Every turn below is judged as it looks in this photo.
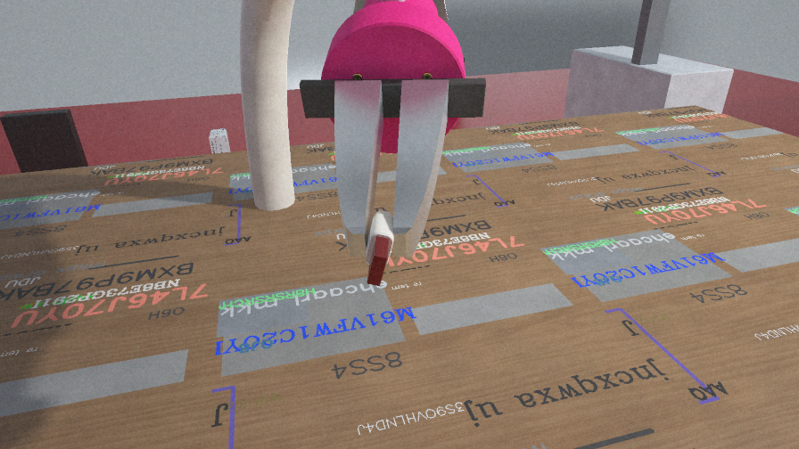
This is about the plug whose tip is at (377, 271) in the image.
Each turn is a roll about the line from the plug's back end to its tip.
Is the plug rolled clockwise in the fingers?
Yes
